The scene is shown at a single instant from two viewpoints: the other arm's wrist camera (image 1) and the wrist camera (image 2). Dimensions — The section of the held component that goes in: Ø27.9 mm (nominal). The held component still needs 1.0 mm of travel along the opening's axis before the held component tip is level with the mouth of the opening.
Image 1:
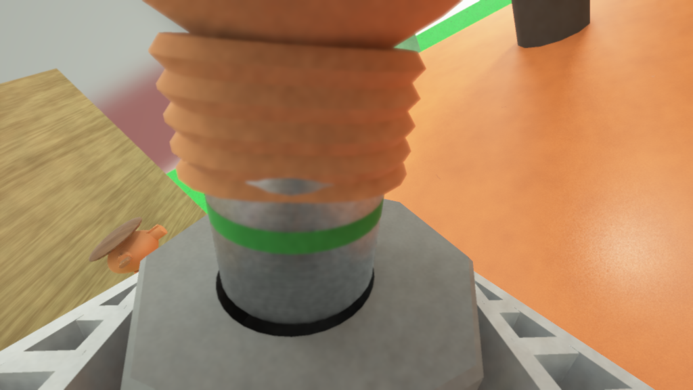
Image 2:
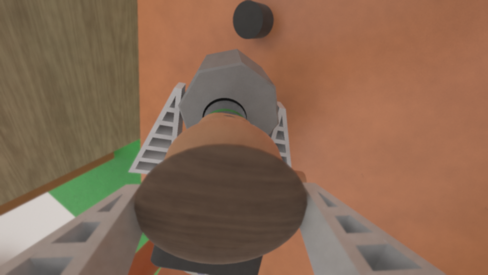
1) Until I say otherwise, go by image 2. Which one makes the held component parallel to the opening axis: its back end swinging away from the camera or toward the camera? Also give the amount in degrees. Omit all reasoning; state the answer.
toward, 0.1°

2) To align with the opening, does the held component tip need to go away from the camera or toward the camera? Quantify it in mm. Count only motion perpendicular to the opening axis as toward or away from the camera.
0 mm
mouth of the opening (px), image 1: [298, 267]
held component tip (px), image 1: [299, 264]
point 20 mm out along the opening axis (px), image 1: [297, 173]
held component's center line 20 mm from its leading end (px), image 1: [298, 168]
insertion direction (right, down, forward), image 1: [-0.07, 0.88, 0.48]
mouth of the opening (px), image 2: [224, 119]
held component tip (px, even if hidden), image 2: [225, 120]
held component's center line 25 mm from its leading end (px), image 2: [224, 139]
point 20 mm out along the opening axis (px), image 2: [224, 133]
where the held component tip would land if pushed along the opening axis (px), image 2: [225, 119]
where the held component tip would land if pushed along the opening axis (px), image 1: [299, 268]

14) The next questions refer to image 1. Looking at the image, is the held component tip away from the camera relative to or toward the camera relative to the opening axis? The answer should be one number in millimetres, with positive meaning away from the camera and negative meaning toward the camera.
0

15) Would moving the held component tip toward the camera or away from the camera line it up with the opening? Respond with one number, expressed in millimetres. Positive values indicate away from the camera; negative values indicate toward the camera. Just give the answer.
0
